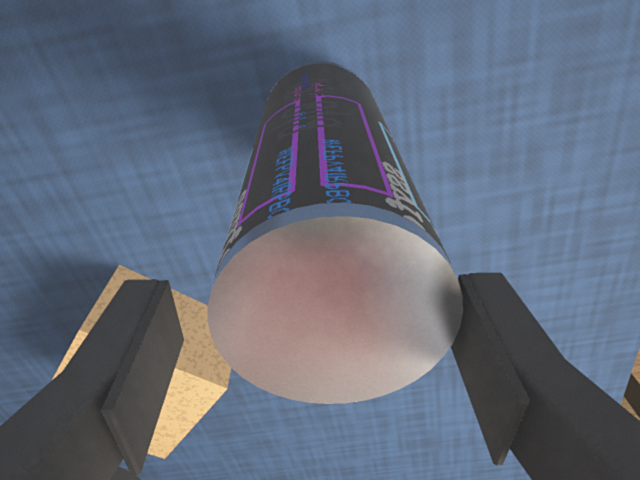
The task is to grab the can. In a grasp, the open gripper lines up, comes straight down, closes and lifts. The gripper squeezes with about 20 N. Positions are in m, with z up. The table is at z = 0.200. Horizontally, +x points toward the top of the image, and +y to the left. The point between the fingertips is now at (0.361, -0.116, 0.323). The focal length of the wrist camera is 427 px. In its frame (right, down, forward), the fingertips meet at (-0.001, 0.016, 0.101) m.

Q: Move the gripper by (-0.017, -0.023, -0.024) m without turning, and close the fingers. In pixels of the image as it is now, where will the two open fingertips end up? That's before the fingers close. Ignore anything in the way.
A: (284, 296) and (494, 292)

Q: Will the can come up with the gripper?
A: No.
